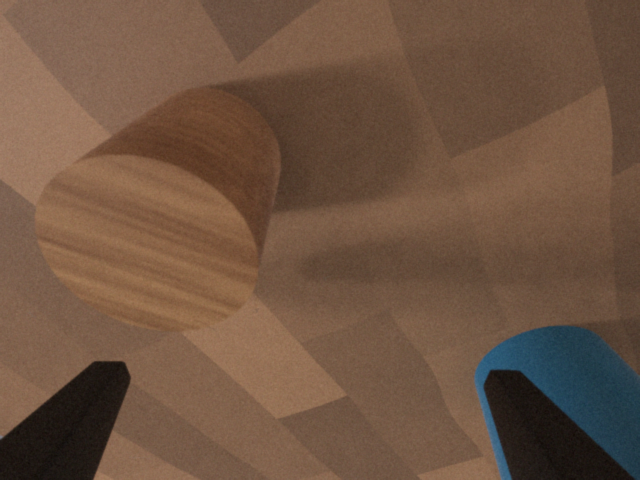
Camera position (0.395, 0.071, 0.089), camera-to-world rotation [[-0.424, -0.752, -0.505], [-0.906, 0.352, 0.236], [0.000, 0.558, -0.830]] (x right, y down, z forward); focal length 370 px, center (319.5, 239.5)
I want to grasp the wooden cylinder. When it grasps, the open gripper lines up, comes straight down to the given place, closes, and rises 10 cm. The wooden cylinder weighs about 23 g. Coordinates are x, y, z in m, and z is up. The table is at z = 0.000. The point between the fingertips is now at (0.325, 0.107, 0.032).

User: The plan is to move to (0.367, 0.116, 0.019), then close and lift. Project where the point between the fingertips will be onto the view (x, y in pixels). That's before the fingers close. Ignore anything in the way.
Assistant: (190, 228)

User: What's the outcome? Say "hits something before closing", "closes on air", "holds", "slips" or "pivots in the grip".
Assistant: holds

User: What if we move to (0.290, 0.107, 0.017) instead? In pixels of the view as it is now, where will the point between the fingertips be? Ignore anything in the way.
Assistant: (357, 395)

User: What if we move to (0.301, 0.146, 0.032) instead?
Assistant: (225, 453)

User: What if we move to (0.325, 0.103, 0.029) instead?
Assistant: (323, 359)

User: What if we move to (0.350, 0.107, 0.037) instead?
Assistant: (252, 325)

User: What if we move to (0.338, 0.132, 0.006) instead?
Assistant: (217, 299)

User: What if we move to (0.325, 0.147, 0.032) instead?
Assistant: (175, 413)
